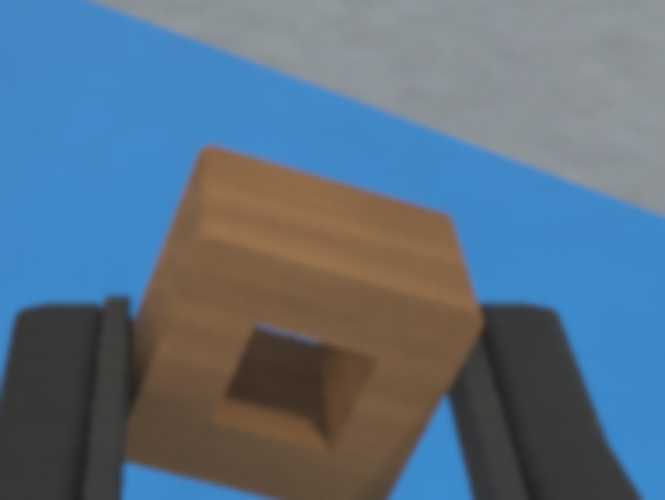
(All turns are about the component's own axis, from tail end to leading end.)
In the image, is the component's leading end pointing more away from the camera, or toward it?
Away

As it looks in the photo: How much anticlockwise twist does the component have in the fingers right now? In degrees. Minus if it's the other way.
-19

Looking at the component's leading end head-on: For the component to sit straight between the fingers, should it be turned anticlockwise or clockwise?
Clockwise

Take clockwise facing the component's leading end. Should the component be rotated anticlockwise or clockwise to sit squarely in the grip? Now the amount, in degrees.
Clockwise, 19°
